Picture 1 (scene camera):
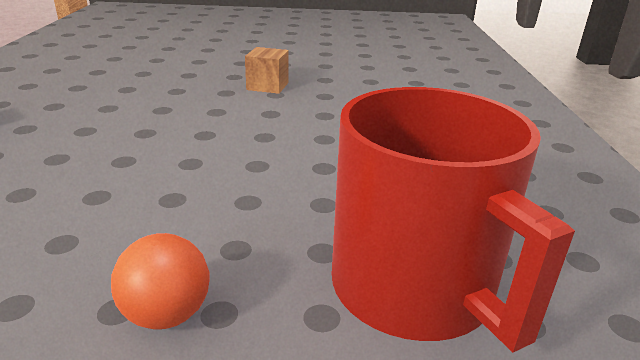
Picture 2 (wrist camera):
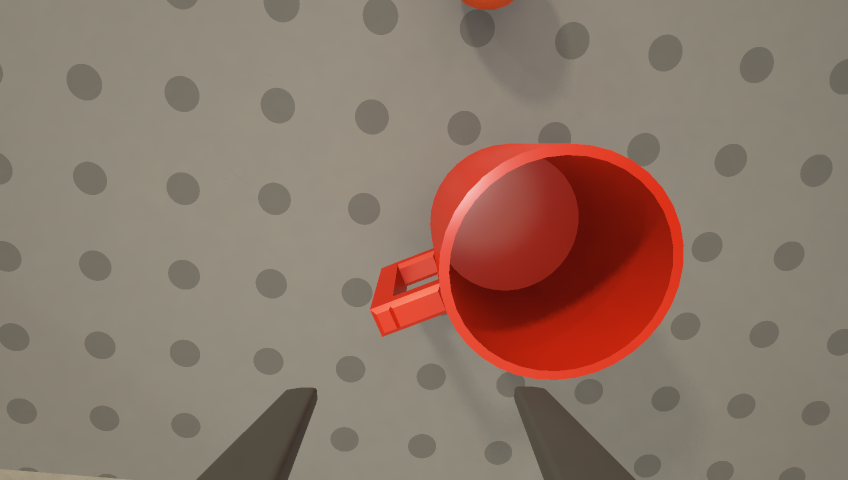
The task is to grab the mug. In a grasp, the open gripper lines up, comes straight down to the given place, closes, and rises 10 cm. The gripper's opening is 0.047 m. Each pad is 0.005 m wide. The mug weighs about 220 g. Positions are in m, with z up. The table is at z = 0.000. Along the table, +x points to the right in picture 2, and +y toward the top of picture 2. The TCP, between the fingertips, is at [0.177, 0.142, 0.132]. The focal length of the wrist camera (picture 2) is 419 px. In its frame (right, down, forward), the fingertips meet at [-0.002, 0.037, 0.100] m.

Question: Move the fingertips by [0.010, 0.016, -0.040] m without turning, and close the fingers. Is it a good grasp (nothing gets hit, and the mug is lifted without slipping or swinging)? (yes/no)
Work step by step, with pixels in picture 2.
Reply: Open fingertips: [372, 278] and [518, 278]
Their height above the table: 0.093 m
Way in: clear.
Between the pads: nothing. They close 0.005 m short of it.
Answer: no
